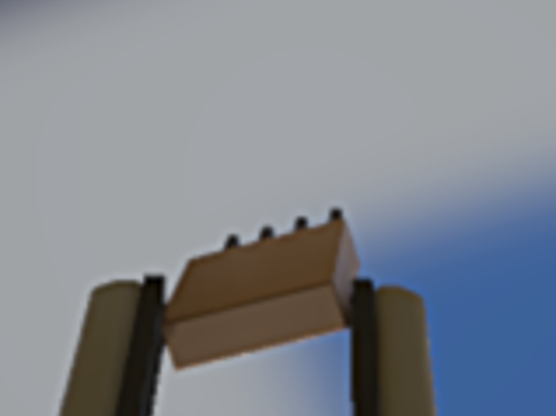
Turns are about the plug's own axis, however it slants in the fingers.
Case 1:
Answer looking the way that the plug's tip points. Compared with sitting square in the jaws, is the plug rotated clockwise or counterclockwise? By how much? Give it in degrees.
Counterclockwise, 19°
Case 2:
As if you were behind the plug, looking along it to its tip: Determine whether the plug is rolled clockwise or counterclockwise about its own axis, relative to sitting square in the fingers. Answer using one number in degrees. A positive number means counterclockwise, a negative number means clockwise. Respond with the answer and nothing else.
+19
